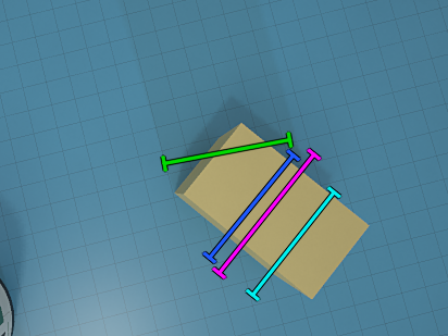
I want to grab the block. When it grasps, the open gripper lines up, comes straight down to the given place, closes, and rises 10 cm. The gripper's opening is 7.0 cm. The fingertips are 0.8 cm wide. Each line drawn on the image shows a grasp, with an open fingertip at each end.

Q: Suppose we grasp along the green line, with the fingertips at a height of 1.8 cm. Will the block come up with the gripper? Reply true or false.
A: false
